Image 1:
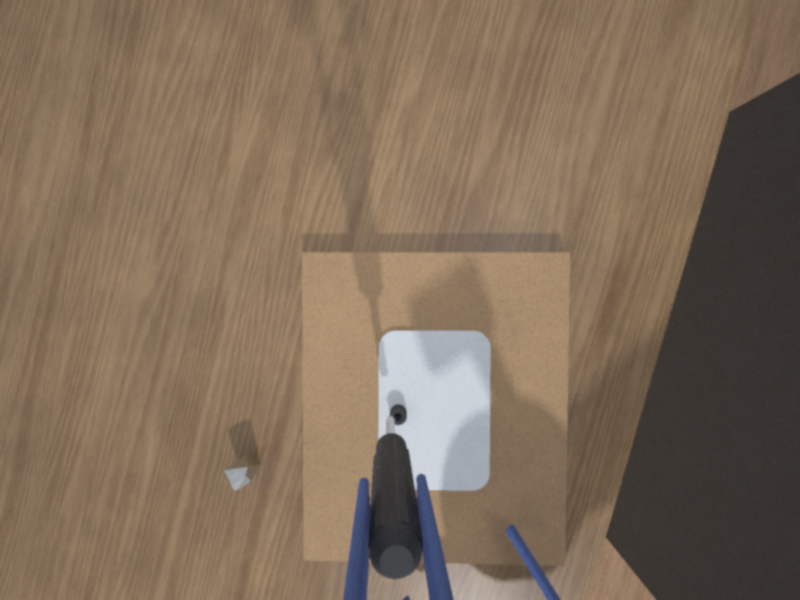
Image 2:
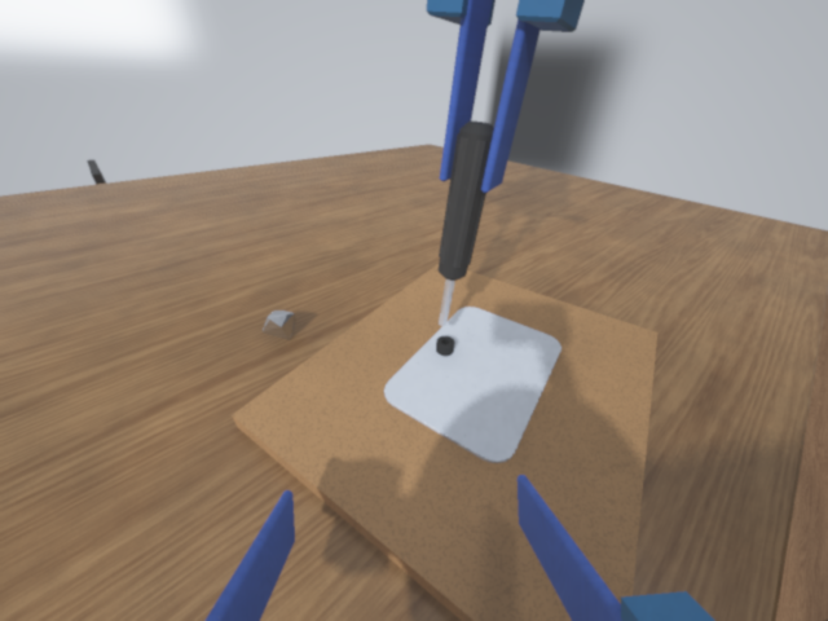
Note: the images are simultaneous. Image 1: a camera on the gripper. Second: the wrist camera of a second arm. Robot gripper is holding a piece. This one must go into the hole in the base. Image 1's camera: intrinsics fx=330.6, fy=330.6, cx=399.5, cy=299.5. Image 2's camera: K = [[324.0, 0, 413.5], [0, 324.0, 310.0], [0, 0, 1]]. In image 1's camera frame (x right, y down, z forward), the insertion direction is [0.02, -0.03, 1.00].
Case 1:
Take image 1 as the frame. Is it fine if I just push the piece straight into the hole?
Not yet. Tilt the piece's rear end 3.9° left, pivoting on its tip. Turn it 2.6° clockwise, as seen from its rear end. Move the piece 4.8 mm right and 1.5 mm away from the camera. Then guide it straight in.
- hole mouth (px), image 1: (398, 416)
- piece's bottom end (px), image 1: (390, 419)
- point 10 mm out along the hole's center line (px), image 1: (397, 423)
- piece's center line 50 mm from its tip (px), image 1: (391, 461)
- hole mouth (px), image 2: (445, 341)
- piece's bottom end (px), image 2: (442, 323)
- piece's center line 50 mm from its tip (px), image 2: (456, 249)
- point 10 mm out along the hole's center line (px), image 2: (447, 328)
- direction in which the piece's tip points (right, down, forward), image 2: [-0.09, 0.79, 0.61]
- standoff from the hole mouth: 10.2 mm
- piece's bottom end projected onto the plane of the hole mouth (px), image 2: (440, 336)
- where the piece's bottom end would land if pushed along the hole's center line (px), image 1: (390, 413)
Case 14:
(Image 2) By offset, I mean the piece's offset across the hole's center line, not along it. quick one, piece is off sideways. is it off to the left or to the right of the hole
to the left
